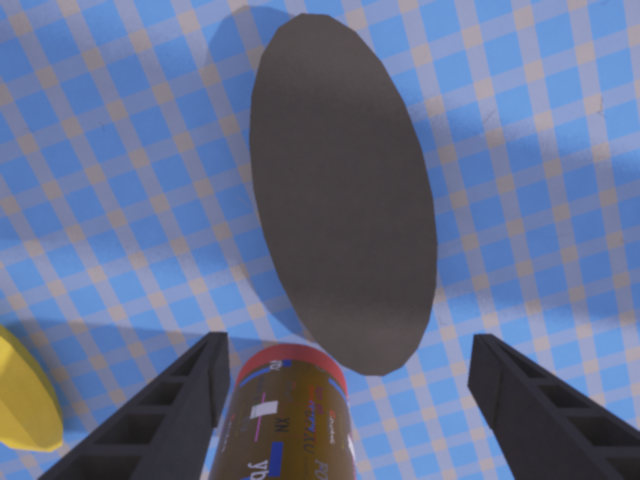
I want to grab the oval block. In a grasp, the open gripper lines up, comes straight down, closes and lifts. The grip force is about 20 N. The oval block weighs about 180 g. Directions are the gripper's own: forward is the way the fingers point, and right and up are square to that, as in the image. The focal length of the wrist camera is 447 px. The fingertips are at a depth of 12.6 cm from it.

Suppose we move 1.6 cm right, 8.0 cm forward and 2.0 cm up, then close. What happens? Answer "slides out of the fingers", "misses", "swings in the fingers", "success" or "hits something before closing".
hits something before closing
